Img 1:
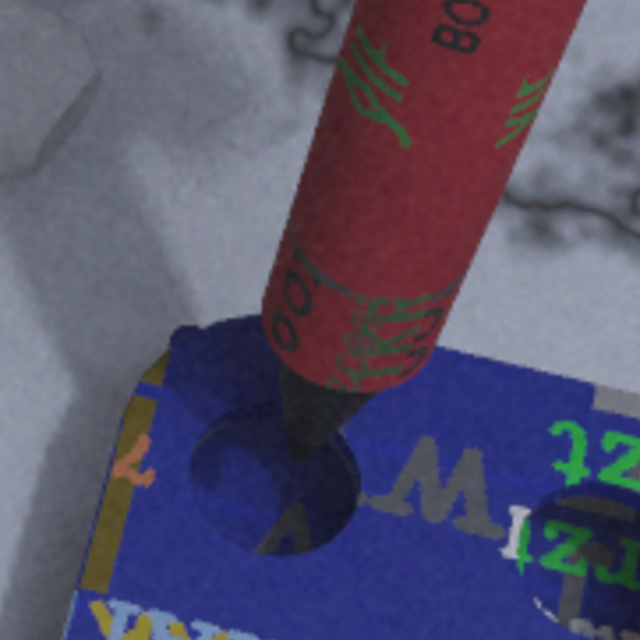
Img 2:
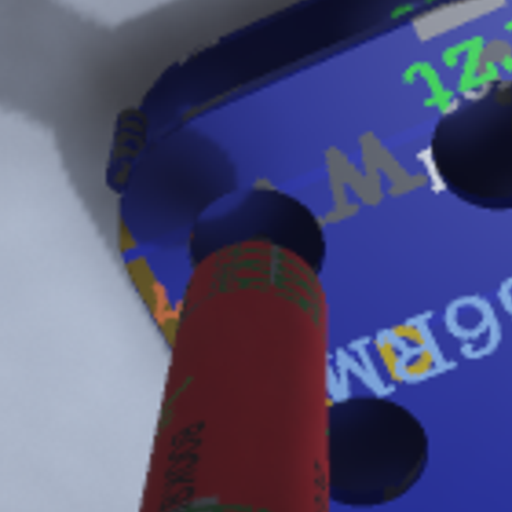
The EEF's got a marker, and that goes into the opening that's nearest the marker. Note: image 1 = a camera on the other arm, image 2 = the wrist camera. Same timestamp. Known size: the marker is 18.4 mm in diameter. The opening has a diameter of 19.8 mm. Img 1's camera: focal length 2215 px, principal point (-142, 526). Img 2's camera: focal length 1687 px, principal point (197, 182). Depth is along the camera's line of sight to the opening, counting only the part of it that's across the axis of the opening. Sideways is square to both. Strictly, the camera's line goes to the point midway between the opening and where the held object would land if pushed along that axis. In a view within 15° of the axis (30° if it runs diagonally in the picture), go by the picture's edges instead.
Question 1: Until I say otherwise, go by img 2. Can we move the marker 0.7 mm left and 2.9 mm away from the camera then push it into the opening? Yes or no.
No. Tilt the marker's back end 2° right and 6° away from the camera, pivoting on its leading end. Then make that move, and slide it straight in.
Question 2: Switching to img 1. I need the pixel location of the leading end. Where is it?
(297, 456)
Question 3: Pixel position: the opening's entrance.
(274, 477)
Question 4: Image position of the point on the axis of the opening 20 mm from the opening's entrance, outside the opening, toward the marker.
(304, 397)
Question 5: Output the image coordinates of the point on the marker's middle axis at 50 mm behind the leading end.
(402, 177)
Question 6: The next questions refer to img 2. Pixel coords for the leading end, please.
(261, 238)
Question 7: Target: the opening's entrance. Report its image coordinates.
(256, 250)
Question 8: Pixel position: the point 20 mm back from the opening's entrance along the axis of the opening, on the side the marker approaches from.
(257, 317)
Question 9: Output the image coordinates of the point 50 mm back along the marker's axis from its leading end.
(246, 386)
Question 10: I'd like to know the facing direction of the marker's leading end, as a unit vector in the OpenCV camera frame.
[0.07, -0.31, 0.95]
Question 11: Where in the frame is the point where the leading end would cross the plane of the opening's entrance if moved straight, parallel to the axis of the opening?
(261, 231)
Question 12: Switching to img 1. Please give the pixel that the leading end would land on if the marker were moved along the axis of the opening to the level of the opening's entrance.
(294, 463)
